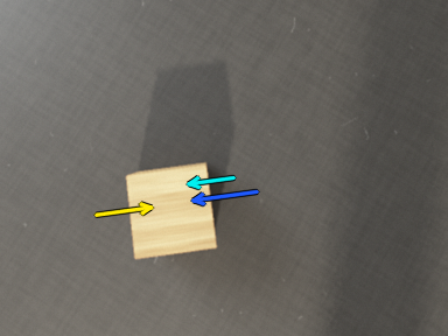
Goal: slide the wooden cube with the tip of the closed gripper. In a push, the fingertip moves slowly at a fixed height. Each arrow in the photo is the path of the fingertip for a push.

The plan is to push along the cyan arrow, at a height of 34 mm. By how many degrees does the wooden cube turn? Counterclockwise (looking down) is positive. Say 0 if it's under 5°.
15
